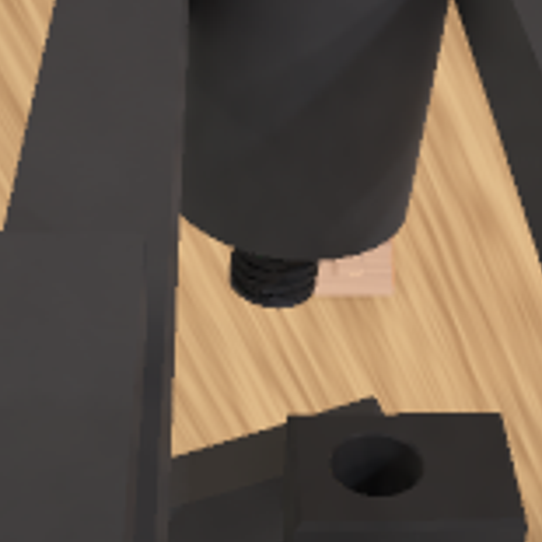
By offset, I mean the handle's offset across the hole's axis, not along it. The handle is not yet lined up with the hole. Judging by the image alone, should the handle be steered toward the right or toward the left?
Toward the right
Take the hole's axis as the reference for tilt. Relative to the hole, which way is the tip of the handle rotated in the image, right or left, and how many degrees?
Left, 5 degrees
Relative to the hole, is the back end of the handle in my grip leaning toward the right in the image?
Yes
